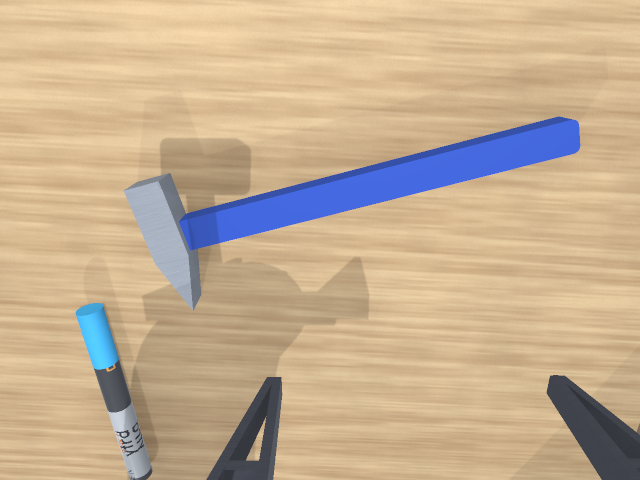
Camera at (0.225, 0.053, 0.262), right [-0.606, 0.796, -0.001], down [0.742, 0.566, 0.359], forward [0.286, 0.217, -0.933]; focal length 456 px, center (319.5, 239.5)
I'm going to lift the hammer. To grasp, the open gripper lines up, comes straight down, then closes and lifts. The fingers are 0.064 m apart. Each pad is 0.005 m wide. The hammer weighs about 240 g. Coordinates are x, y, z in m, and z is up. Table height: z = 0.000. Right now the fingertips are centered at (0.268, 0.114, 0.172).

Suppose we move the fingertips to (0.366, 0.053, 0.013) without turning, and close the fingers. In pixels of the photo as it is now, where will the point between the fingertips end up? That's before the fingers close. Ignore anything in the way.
(178, 266)

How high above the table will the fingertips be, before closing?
0.013 m

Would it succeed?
Yes
